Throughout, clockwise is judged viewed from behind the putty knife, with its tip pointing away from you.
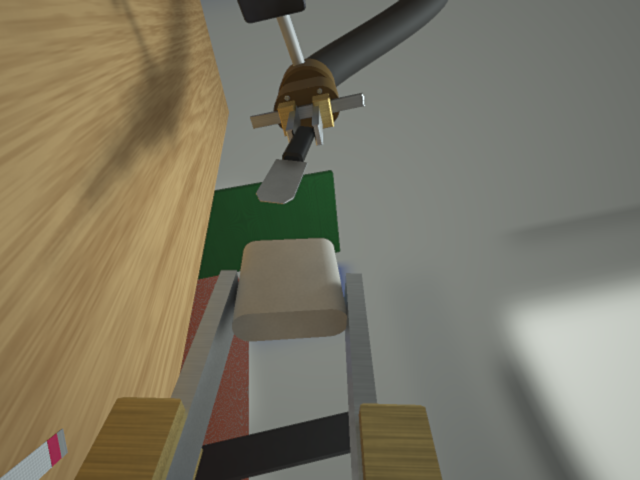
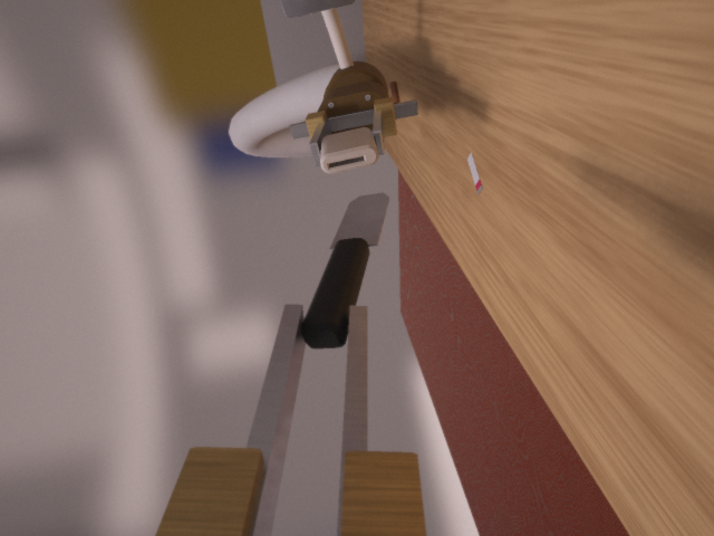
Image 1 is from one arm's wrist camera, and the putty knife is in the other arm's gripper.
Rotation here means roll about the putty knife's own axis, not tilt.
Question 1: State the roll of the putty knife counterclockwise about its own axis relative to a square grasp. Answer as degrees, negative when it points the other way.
14.3
